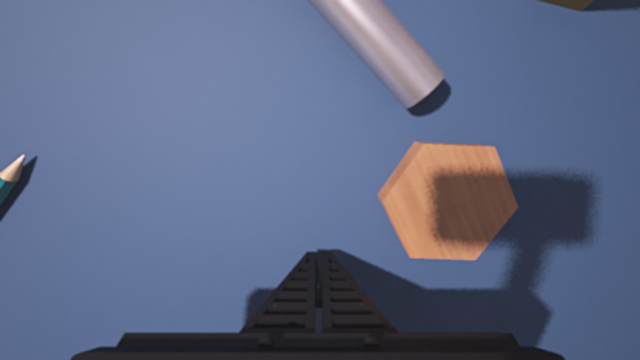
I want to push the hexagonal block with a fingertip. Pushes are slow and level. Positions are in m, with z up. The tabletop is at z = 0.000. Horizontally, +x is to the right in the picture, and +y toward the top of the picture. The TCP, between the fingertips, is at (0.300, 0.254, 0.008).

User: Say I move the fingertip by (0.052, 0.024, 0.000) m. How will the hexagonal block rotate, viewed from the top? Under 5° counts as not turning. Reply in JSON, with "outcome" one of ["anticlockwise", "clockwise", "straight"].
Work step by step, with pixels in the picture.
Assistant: The push goes from (318, 255) to (424, 211).
In the picture, it goes mostly right.
The center of mass is at (445, 200).
The push's line passes through the center of mass.
Pushing right, through the center of mass, slides it with almost no turn.
Answer: {"outcome": "straight"}

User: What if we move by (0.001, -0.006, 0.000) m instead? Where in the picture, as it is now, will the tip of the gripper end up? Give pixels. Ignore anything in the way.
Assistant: (319, 265)

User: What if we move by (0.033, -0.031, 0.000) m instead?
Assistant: (381, 308)

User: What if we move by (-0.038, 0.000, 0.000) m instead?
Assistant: (244, 256)

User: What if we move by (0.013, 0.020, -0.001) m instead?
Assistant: (345, 219)

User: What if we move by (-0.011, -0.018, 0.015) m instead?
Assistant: (296, 306)
